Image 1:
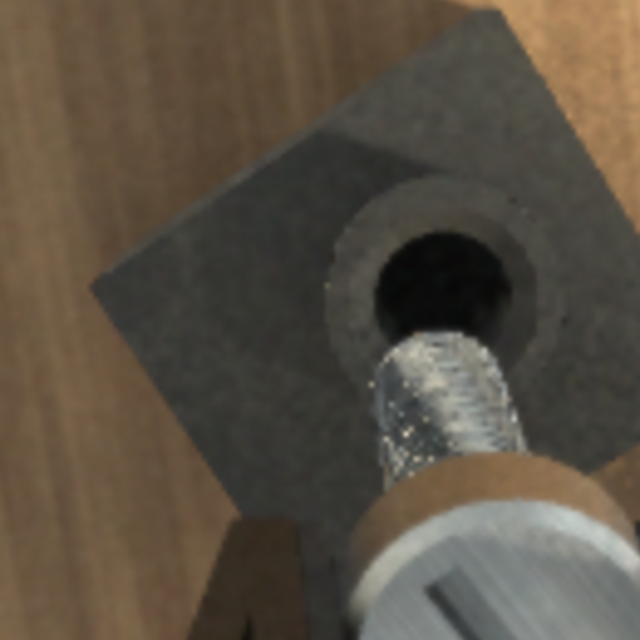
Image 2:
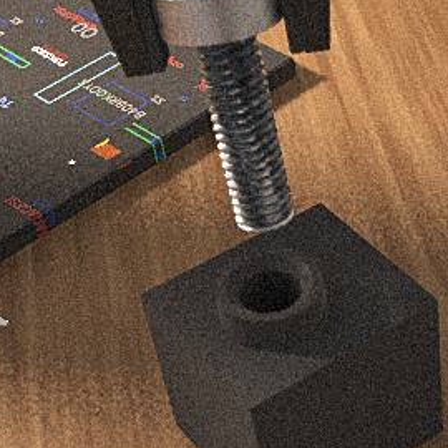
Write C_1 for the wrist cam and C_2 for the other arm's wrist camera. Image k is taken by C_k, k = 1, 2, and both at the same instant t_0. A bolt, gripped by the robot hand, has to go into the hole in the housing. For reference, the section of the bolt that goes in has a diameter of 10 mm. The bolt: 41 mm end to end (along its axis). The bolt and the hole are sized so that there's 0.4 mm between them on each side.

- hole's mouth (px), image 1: (443, 303)
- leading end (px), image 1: (436, 391)
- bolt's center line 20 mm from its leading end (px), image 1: (465, 505)
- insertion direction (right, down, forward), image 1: [0.07, -0.26, 0.96]
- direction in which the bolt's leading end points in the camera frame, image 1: [0.00, -0.46, 0.89]
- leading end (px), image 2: (265, 219)
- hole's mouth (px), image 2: (268, 283)
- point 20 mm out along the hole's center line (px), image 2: (252, 188)
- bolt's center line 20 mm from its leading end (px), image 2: (240, 105)
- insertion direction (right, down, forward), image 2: [0.02, 0.67, 0.74]
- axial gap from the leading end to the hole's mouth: 9.4 mm
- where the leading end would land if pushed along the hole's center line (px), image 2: (273, 261)
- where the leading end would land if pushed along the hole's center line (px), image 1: (432, 372)
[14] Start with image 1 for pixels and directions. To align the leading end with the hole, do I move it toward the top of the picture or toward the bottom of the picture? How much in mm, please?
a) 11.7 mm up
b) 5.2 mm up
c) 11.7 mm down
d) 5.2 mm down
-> b
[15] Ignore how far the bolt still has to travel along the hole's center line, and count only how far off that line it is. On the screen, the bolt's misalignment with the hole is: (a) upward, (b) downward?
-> (b) downward
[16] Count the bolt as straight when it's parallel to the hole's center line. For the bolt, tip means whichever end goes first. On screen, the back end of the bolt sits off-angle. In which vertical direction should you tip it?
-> Up
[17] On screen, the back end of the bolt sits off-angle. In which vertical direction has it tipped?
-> Down
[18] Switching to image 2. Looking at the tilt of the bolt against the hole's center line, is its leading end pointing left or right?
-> right
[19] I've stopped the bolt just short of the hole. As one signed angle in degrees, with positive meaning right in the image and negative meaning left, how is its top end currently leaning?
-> -3°
